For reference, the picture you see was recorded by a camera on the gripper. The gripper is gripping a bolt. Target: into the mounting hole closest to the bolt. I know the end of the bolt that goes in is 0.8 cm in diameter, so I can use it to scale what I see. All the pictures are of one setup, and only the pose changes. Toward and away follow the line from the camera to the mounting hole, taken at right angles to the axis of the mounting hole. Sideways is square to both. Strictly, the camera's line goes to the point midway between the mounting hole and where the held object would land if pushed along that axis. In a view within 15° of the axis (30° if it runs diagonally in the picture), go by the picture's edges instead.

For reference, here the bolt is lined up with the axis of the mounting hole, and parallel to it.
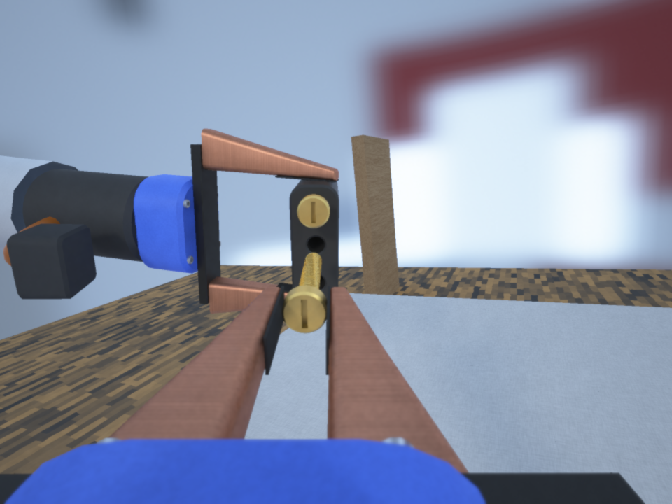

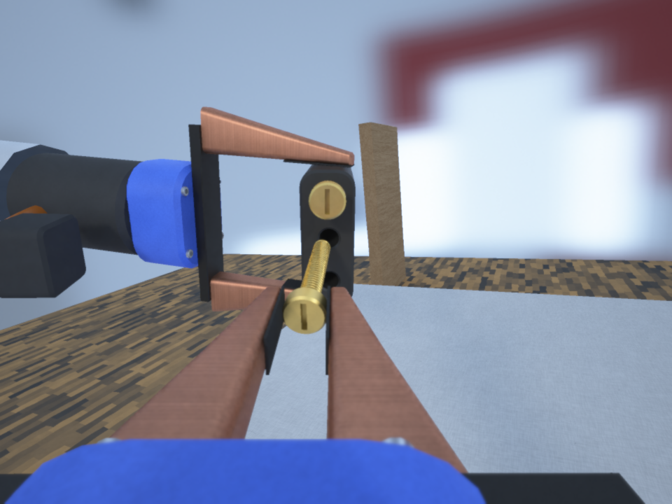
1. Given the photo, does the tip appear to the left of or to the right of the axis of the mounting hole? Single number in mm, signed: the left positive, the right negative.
2.7

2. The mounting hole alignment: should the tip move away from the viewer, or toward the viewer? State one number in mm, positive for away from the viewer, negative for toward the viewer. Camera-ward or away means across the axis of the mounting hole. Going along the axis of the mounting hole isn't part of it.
-2.7

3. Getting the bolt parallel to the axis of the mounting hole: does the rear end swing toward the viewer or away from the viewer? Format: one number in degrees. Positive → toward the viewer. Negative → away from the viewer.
6.7
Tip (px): (322, 247)
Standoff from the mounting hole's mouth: 5.7 mm

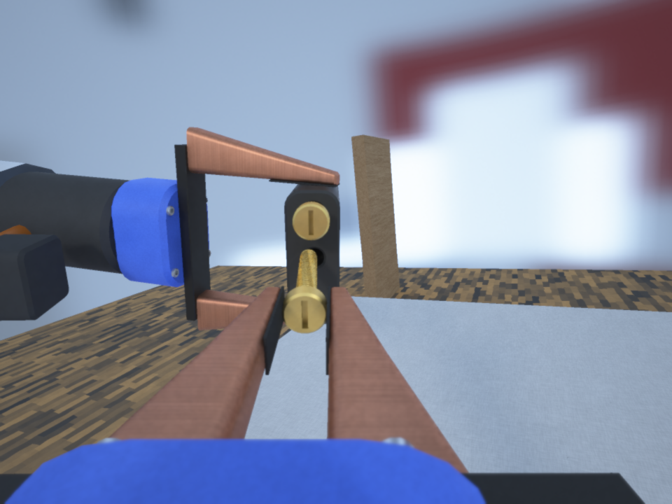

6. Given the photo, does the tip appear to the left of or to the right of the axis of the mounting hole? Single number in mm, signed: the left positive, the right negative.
2.8

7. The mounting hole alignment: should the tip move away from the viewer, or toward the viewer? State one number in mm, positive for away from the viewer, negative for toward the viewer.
1.0

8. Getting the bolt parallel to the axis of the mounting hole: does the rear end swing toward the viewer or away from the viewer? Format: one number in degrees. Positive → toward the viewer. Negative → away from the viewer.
1.5
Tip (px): (308, 256)
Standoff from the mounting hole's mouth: 2.8 mm

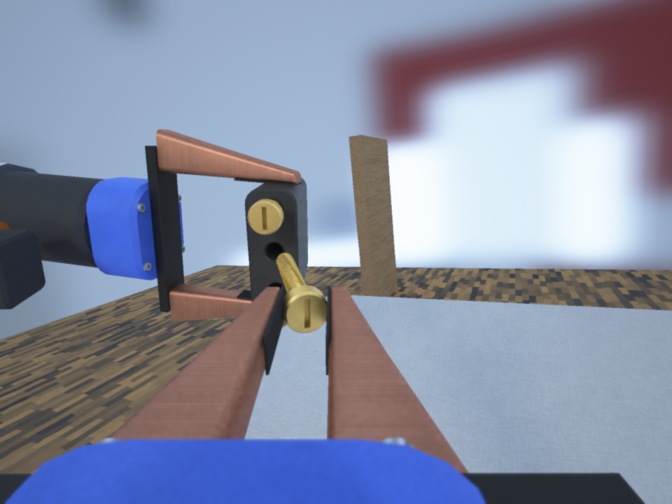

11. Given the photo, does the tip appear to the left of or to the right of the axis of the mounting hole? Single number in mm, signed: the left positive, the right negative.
-6.4

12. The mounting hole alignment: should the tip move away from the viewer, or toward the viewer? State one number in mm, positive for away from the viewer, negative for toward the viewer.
4.3
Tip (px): (284, 260)
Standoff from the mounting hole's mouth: 16.8 mm

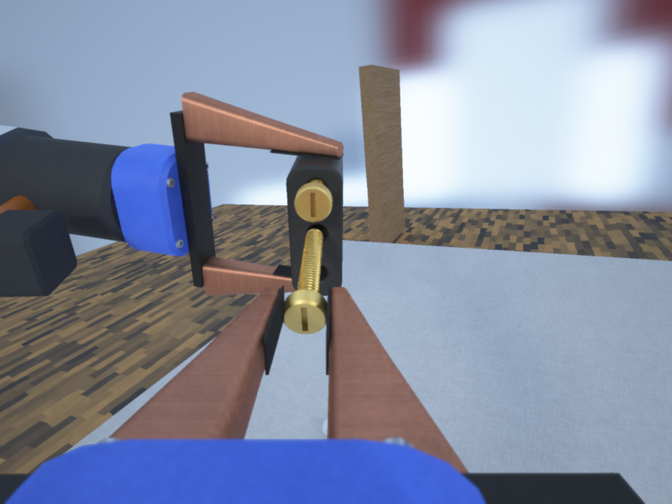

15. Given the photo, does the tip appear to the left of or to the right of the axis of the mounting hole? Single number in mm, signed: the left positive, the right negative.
1.1

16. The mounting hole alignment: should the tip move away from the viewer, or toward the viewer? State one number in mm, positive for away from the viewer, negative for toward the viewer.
2.0

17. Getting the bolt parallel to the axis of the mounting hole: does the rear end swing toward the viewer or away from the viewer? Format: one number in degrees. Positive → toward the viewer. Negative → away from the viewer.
5.3
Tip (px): (314, 235)
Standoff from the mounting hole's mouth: 6.8 mm

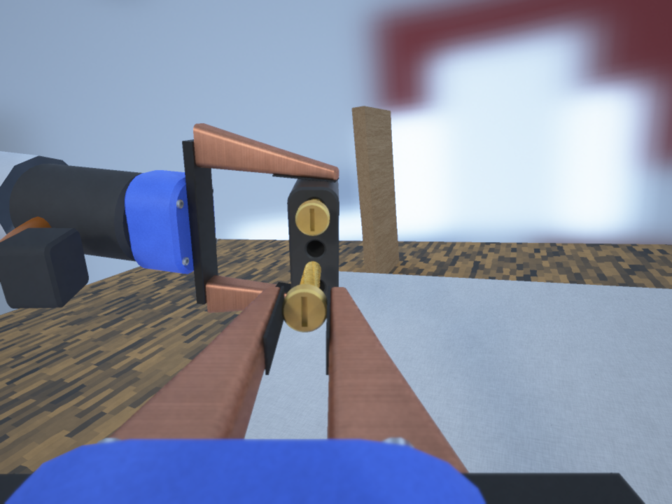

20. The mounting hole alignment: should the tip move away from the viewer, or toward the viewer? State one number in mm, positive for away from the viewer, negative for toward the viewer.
-3.1

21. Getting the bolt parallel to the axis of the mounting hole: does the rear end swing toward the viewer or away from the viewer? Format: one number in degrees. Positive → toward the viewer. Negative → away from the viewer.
-9.4
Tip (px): (312, 269)
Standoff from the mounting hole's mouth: 17.9 mm

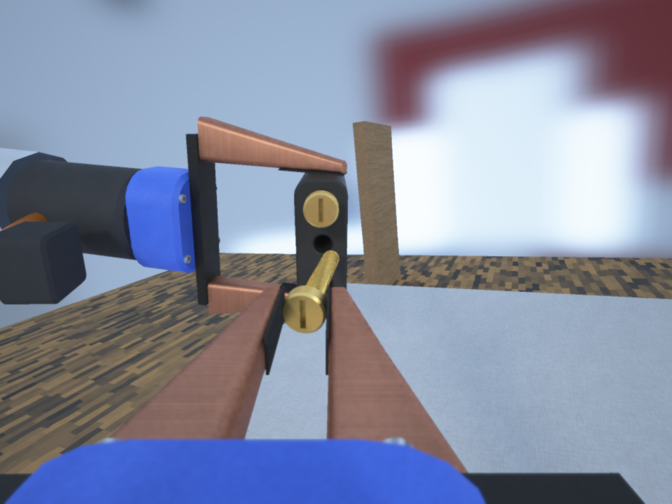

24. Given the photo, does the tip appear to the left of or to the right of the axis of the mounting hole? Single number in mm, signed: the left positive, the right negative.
-4.4

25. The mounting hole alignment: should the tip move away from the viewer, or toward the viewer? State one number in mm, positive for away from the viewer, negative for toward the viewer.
-2.5
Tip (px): (331, 257)
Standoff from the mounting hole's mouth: 11.4 mm
